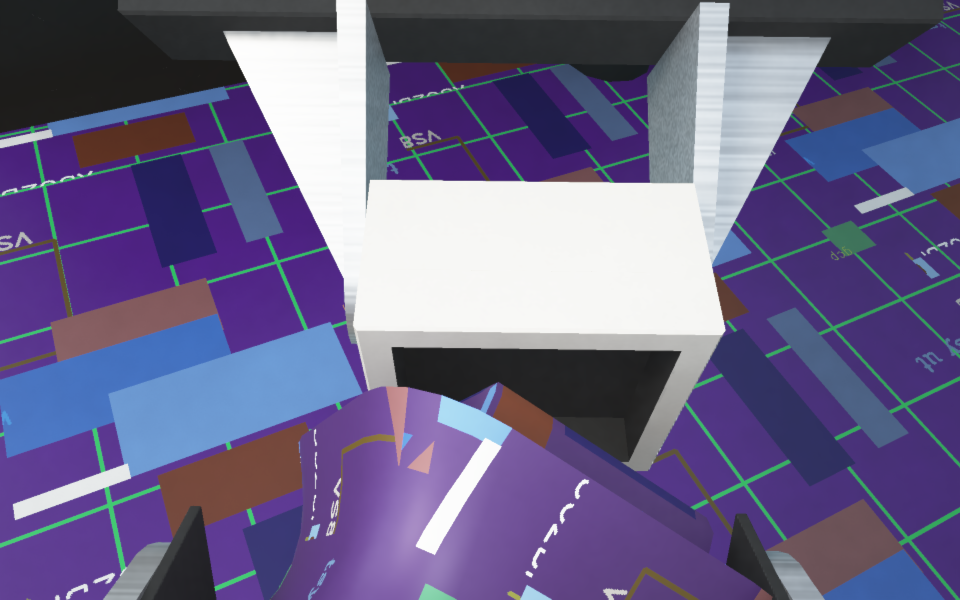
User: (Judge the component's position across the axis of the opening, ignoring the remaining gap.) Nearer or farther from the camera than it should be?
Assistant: nearer
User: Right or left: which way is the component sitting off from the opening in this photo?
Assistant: right
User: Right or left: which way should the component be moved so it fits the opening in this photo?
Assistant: left
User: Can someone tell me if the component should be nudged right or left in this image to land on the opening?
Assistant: It should be nudged left.
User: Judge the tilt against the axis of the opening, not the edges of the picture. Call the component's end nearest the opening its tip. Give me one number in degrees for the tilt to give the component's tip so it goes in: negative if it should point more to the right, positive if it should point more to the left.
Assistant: +22°
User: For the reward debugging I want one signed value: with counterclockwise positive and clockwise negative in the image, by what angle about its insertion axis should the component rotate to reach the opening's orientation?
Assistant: 29°
